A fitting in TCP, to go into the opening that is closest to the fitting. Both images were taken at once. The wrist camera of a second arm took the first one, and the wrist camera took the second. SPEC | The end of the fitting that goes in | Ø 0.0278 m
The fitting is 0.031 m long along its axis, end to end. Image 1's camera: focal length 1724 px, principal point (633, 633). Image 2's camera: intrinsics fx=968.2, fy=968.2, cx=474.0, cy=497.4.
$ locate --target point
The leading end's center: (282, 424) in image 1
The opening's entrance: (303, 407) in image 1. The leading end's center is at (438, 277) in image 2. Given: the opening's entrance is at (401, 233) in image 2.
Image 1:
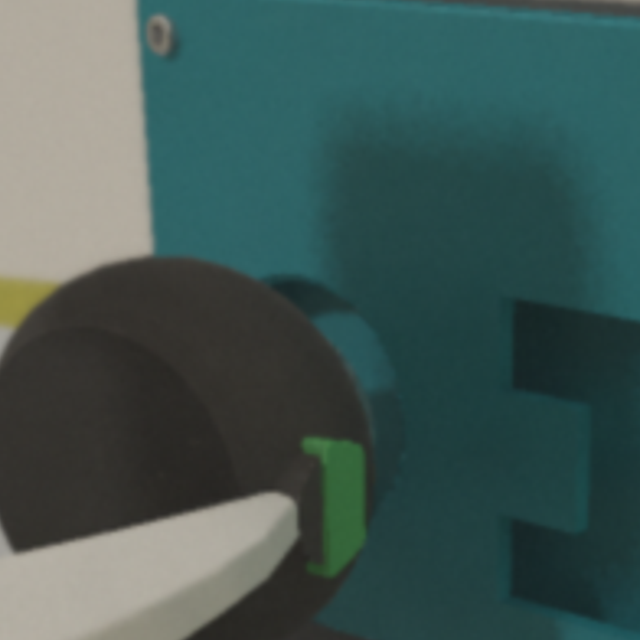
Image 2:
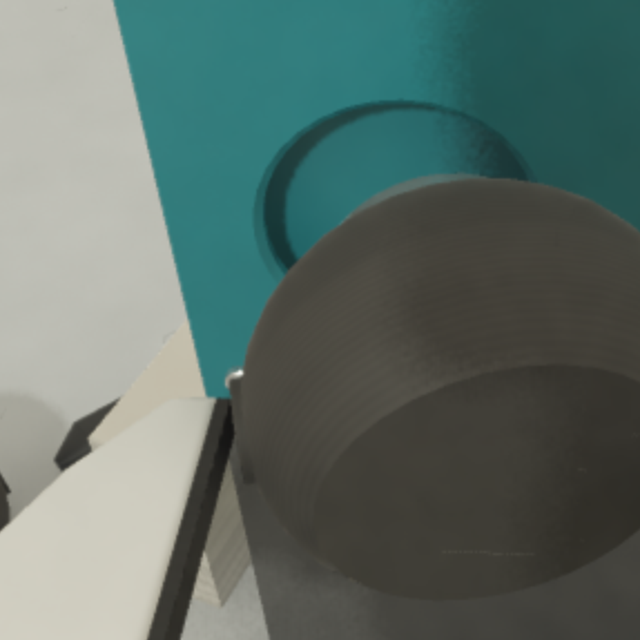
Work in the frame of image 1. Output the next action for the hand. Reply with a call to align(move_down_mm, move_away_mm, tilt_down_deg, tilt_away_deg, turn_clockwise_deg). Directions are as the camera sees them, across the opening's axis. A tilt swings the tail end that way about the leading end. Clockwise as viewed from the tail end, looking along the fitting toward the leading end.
align(-1.3, 3.6, -3, 8, 0)
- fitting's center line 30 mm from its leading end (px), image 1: (112, 488)
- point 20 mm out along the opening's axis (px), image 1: (182, 441)
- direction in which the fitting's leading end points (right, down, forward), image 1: [0.42, -0.33, 0.84]
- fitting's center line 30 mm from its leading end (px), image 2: (501, 494)
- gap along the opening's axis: 8 mm
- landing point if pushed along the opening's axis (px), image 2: (434, 232)
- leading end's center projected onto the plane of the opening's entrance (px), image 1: (326, 411)
